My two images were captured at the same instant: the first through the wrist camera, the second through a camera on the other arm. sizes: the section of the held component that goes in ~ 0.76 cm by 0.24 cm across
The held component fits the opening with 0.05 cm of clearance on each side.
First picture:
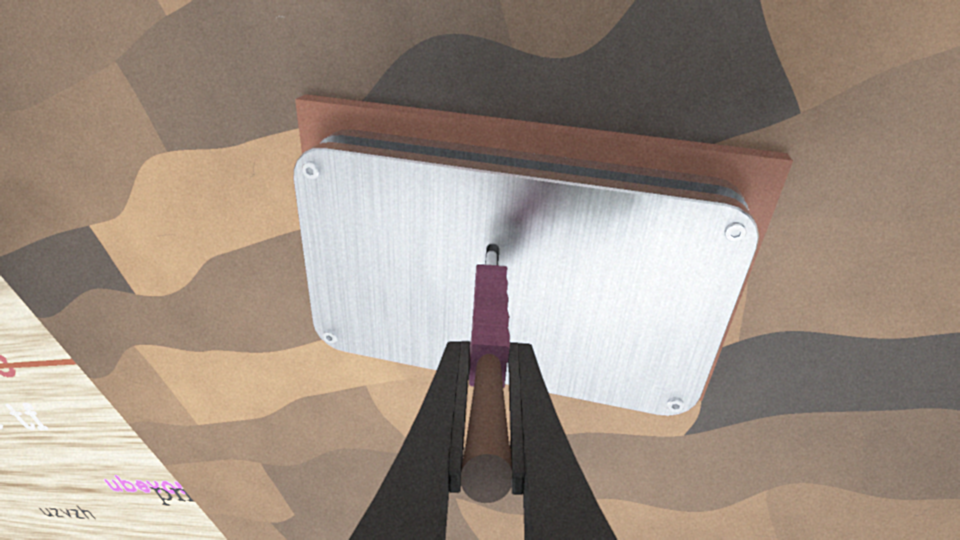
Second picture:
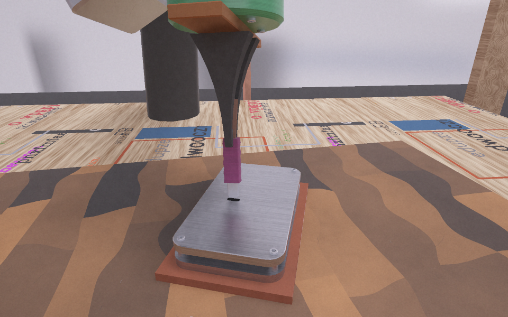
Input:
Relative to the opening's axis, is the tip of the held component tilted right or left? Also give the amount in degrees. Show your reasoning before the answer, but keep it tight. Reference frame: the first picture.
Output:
Tip at (490, 262)
50 mm back along its center line: (487, 413)
If it were straight, that would be at (426, 418)
The difference has a component of 54.2 px right
At about 6.36 px/mm, that's 54.2 / 6.36 = 8.5 mm
Its tail end leans asin(8.5 / 50) = 10° that way, so its tip points left
Final answer: left, 10°

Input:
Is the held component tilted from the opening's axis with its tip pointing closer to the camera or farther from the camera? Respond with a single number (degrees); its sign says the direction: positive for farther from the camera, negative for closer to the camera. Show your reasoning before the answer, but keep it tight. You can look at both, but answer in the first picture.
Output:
Tip at (490, 262)
50 mm back along its center line: (487, 413)
If it were straight, that would be at (426, 418)
The difference has a component of 23.2 px closer to the camera
At about 4.37 px/mm, that's 23.2 / 4.37 = 5.3 mm
Its tail end leans asin(5.3 / 50) = 6° that way, so its tip points farther from the camera
Final answer: 6

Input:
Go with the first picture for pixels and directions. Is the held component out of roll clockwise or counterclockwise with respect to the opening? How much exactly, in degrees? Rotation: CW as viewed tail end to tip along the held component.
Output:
0°

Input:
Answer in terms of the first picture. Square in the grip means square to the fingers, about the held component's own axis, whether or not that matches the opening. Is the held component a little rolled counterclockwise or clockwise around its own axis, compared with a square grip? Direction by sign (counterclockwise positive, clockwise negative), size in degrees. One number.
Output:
-3
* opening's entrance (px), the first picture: (492, 258)
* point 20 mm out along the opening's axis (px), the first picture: (472, 305)
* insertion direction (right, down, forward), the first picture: [0.22, -0.51, 0.83]
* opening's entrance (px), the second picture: (233, 199)
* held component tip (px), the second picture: (233, 197)
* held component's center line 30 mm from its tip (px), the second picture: (231, 151)
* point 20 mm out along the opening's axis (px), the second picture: (232, 172)
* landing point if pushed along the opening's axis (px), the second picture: (233, 199)
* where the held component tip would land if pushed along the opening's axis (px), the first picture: (492, 258)
